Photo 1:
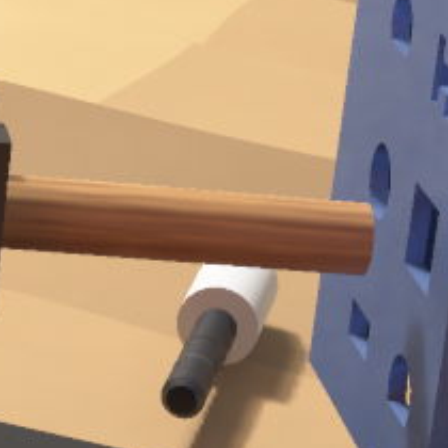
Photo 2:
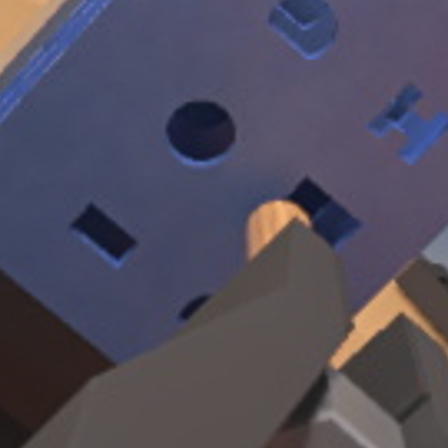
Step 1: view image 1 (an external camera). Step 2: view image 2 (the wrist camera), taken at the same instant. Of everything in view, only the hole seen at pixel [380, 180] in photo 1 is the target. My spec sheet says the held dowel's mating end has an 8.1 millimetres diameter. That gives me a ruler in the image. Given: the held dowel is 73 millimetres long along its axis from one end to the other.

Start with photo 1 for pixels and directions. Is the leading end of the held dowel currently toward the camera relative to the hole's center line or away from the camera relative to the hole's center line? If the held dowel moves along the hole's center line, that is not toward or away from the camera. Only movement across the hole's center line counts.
Toward
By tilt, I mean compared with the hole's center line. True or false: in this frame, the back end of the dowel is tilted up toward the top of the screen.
True
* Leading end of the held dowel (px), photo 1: [364, 239]
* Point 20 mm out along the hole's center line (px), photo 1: [211, 171]
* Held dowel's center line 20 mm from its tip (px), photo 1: [188, 225]
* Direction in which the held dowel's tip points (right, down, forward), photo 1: [0.98, 0.09, 0.16]
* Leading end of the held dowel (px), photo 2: [278, 232]
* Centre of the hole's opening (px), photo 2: [200, 133]
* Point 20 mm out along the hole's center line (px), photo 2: [198, 182]
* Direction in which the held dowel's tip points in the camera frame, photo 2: [0.02, -0.26, 0.97]
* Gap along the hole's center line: 5.3 mm
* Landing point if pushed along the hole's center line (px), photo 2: [277, 218]
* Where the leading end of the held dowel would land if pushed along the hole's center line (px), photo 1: [410, 241]
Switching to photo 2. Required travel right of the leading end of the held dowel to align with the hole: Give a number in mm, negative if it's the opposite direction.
-9.4
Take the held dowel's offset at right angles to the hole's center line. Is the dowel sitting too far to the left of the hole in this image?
No
